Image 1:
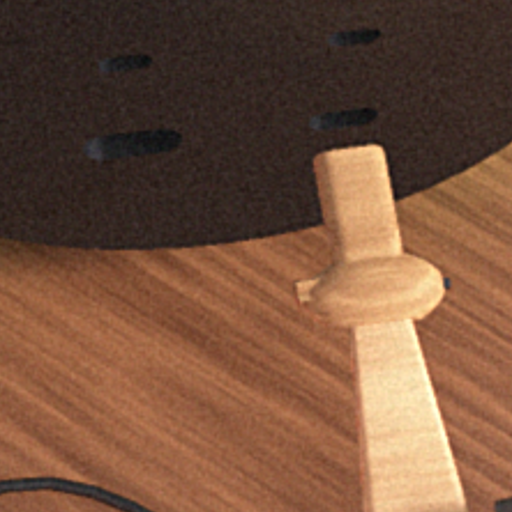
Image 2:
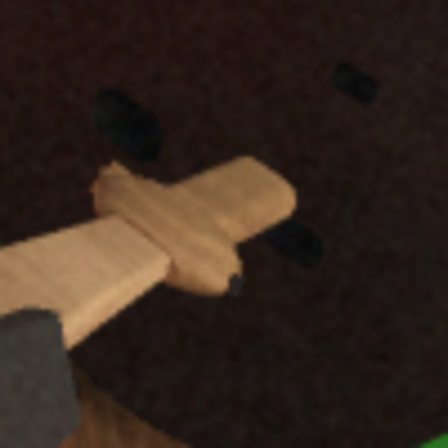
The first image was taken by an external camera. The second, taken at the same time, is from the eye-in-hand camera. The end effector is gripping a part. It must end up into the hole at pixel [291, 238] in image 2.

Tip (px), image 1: (347, 153)
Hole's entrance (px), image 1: (343, 119)
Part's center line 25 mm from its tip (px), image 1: (376, 307)
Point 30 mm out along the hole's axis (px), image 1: (376, 284)
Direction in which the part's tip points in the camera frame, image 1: [-0.17, -0.95, 0.26]
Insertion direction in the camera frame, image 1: [-0.16, -0.89, 0.42]
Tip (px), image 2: (264, 186)
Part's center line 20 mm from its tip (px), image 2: (177, 227)
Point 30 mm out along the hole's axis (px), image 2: (177, 270)
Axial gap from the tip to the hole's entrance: 11.0 mm
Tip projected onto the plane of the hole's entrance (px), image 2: (301, 180)
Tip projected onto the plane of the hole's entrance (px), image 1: (335, 93)
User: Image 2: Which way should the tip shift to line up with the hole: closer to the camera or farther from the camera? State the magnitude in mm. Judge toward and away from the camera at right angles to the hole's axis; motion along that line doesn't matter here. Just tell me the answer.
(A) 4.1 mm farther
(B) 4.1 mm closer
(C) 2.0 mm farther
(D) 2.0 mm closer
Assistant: A
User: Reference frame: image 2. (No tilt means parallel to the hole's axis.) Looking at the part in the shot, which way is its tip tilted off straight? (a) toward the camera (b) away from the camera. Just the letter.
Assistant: a
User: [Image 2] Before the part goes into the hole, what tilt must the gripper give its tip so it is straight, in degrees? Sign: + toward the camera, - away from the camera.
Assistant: -5°
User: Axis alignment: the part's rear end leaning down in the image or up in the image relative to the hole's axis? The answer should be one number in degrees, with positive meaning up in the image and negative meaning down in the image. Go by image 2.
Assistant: -8
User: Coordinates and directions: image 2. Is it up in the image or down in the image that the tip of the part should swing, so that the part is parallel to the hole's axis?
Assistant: Down
